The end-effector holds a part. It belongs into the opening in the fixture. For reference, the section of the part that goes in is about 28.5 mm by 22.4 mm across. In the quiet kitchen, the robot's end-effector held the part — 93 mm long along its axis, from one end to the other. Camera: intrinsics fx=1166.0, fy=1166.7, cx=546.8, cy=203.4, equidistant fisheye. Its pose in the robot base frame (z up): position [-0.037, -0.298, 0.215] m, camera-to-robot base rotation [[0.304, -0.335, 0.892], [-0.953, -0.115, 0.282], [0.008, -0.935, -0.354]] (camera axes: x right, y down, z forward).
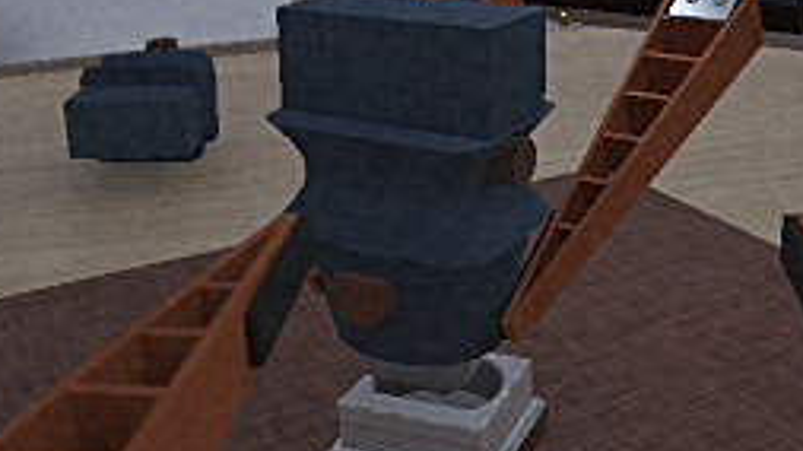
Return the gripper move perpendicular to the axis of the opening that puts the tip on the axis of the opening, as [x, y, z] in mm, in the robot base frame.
[-2.3, -5.4, 0.0]
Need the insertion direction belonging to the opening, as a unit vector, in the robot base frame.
[0.00, 0.00, -1.00]
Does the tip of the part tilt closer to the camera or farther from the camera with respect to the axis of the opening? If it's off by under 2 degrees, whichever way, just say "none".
none
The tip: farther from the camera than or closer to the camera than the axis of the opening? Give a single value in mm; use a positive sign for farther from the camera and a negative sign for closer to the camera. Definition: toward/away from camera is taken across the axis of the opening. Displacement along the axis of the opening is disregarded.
4.3
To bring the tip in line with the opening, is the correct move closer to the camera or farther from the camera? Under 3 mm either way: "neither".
closer
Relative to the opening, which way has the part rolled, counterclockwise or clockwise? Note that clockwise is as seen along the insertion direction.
clockwise
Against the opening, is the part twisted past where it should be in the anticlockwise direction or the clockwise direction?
clockwise
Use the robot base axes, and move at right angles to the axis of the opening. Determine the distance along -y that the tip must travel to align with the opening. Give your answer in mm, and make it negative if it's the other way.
5.4
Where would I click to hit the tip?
(420, 371)
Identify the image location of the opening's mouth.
(437, 380)
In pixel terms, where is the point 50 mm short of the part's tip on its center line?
(413, 185)
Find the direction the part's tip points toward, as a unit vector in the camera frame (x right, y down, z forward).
[-0.01, 0.94, 0.35]
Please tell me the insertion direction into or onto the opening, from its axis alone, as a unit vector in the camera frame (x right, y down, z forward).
[-0.01, 0.94, 0.35]
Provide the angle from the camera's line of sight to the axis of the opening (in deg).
61 degrees
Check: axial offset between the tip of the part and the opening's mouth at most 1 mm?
yes
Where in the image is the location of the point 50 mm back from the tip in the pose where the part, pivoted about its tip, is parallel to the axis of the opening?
(413, 185)
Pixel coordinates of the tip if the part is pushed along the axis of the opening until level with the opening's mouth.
(420, 372)
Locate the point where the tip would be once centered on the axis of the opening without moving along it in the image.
(437, 379)
